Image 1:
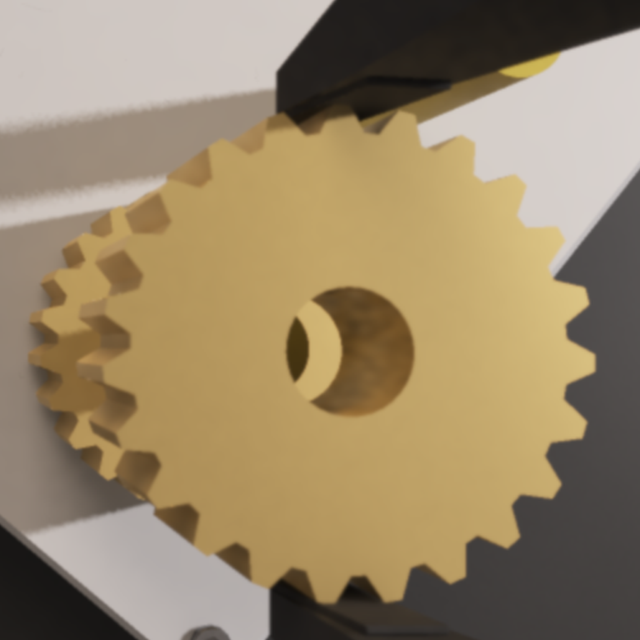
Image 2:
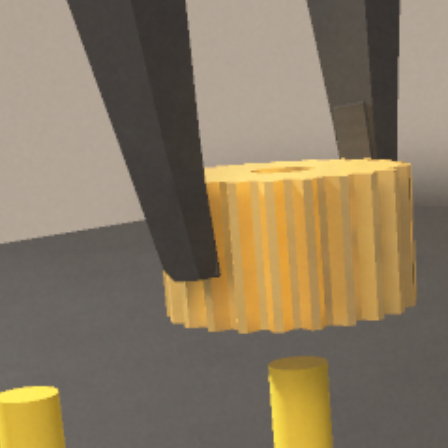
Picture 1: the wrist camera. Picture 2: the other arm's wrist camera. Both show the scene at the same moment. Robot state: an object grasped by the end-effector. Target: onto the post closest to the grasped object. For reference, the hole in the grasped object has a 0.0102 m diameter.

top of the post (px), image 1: (262, 348)
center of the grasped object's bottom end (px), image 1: (286, 349)
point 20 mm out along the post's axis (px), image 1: (315, 350)
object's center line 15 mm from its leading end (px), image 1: (329, 351)
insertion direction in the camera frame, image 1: [-0.05, 0.07, 1.00]
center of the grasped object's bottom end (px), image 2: (293, 306)
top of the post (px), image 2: (297, 362)
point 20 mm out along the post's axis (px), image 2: (289, 236)
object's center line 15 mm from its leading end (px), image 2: (286, 209)
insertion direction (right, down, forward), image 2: [0.05, 0.97, 0.23]
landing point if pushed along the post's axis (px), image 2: (297, 362)
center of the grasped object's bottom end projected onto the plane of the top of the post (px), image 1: (264, 349)
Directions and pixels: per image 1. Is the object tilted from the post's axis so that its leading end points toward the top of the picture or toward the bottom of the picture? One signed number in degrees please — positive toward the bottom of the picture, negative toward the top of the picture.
0
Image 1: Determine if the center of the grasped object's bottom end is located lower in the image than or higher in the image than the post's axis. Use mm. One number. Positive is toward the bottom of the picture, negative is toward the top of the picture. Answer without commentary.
0
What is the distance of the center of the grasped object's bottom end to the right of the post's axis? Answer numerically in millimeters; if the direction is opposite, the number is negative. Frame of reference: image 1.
0
